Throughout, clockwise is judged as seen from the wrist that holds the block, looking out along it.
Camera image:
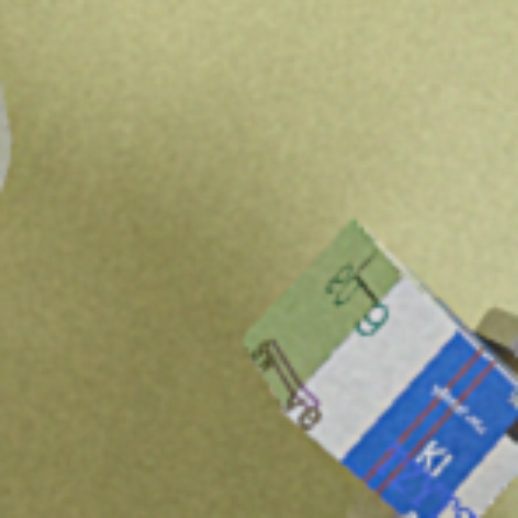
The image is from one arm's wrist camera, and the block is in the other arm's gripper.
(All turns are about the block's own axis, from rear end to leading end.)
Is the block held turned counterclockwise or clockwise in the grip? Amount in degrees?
Counterclockwise, 13°
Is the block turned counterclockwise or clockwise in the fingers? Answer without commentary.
Counterclockwise
